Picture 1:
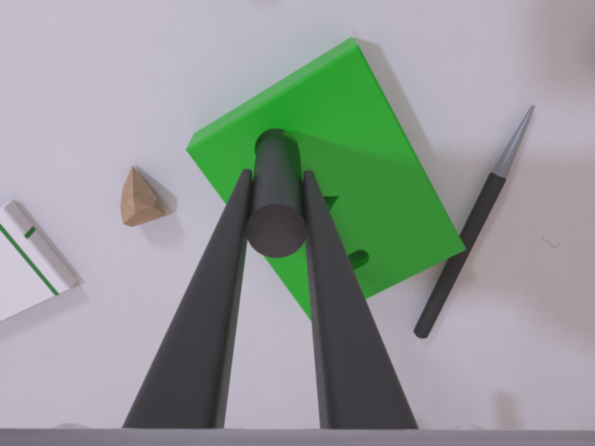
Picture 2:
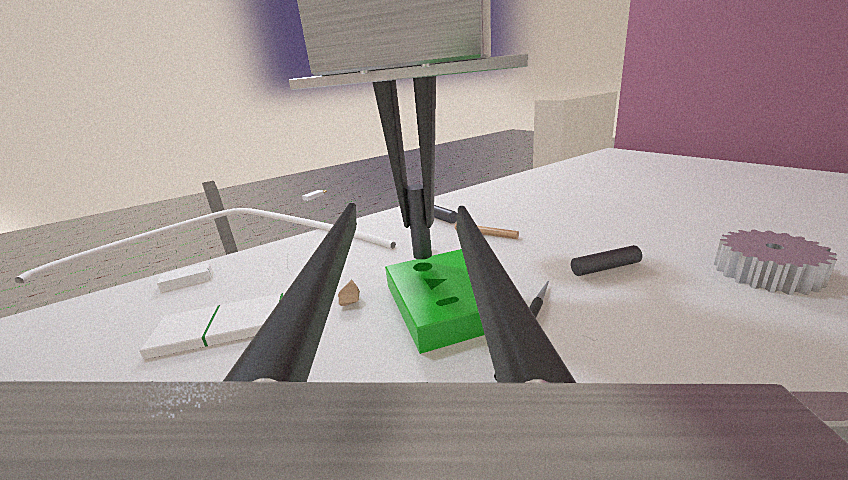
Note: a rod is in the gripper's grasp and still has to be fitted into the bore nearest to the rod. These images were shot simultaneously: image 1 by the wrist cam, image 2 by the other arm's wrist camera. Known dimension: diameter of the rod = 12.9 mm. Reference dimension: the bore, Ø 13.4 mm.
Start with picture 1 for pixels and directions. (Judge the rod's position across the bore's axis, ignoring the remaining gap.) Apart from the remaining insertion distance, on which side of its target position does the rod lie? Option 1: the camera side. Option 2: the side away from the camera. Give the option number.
1
